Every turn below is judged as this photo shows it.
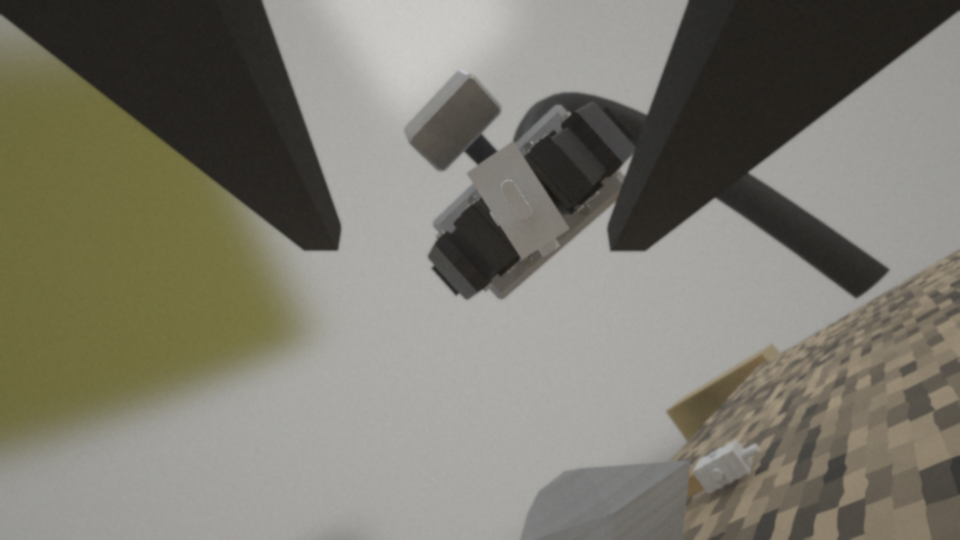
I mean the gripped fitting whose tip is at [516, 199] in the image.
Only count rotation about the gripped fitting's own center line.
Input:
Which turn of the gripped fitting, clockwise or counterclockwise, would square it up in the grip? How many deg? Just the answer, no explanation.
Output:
8.9° counterclockwise

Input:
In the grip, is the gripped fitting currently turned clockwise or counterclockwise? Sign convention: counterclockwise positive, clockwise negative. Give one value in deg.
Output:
-8.9
